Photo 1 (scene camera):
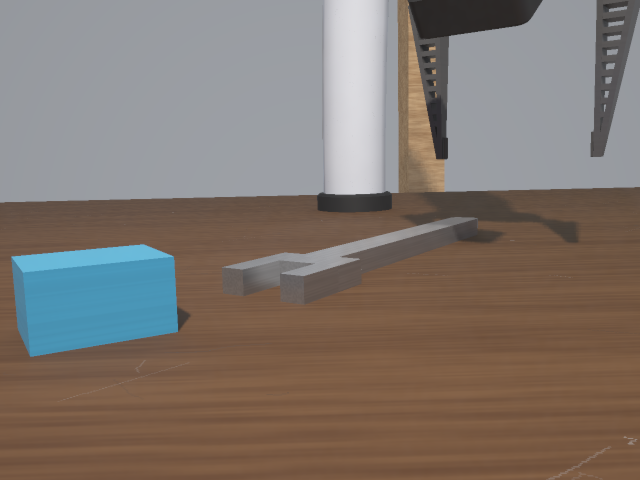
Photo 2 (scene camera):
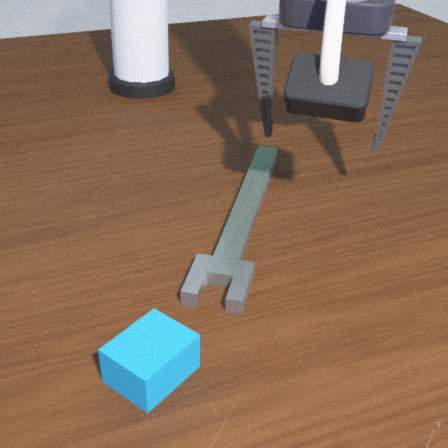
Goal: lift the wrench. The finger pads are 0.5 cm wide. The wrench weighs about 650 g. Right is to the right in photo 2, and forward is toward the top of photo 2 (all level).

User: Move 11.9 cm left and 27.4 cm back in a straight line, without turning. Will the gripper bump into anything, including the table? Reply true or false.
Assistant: false
